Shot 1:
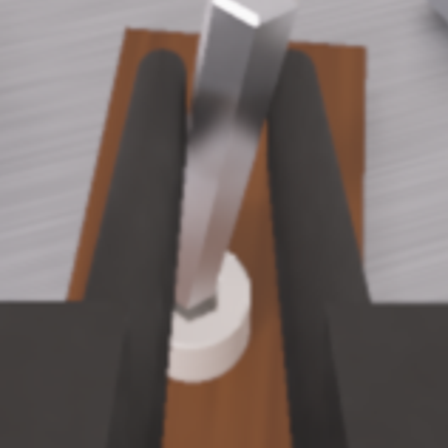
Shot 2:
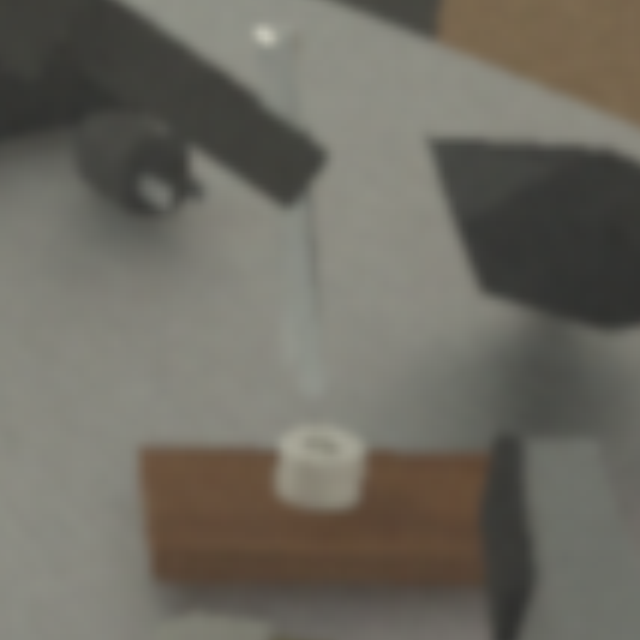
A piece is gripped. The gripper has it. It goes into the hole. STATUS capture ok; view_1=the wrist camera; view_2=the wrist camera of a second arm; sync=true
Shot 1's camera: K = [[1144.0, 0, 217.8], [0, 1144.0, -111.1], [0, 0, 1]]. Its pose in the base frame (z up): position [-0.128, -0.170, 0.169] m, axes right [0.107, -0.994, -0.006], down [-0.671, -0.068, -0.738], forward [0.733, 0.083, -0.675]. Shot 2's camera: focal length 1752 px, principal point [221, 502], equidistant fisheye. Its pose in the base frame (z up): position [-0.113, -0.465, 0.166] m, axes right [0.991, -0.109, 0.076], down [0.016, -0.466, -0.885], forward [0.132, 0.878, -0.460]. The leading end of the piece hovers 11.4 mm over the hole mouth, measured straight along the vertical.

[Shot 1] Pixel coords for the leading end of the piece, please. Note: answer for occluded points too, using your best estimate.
[188, 279]
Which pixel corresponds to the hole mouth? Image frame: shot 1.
[192, 291]
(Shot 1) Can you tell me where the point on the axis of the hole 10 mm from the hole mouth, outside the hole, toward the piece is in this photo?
[190, 254]
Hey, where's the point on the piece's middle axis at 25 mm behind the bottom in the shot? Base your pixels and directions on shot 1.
[203, 210]
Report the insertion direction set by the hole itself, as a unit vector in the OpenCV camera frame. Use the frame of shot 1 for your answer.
[0.01, 0.74, 0.67]
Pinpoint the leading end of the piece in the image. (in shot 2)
[306, 391]
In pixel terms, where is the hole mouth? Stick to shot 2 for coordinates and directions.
[323, 443]
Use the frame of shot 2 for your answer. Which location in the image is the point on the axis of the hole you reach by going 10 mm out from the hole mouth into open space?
[328, 398]
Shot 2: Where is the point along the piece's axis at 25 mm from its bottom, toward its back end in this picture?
[297, 278]
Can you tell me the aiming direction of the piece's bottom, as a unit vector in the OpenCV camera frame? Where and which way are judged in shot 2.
[0.09, 0.81, 0.58]
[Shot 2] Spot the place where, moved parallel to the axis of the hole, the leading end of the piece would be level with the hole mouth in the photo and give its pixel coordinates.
[301, 443]
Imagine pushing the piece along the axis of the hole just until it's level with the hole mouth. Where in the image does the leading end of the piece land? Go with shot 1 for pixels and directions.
[189, 321]
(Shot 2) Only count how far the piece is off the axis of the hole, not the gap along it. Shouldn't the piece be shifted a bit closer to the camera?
No
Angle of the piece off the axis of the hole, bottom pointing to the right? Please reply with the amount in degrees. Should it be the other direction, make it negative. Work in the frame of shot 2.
+9
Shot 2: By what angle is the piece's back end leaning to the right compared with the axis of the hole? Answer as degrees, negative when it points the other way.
-9
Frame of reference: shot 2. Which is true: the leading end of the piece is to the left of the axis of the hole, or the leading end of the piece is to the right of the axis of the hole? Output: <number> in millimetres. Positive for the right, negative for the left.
-4.4
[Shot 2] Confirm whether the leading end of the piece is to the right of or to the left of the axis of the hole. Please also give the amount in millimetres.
left, 4.4 mm
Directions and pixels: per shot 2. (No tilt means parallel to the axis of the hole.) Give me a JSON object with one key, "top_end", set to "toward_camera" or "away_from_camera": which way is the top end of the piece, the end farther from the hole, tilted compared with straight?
{"top_end": "toward_camera"}
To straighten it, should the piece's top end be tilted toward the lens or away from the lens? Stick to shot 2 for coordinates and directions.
Away from the lens, 9 degrees.
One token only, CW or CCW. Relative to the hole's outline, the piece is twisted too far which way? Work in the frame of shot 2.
CCW
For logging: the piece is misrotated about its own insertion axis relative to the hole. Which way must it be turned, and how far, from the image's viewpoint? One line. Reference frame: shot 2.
clockwise 6 degrees
